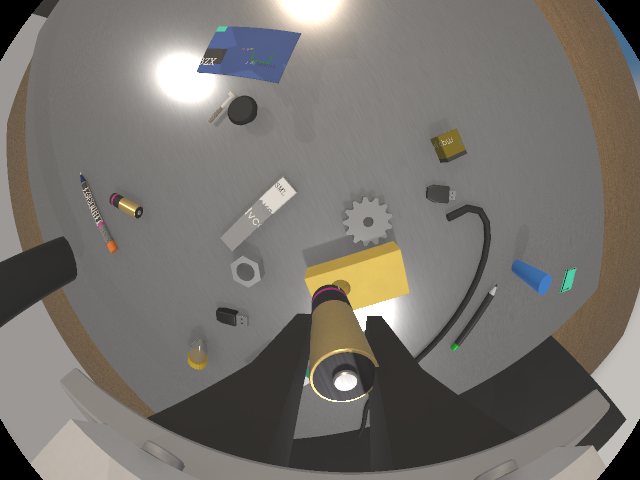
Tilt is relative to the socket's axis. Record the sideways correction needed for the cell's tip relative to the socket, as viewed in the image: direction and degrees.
Right, 5°
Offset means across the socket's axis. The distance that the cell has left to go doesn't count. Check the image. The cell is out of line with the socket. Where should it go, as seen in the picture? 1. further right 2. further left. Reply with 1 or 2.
1
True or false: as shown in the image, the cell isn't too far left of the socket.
False
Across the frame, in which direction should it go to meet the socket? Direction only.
right
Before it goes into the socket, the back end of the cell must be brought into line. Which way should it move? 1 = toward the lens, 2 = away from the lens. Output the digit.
2
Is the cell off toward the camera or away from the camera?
toward the camera
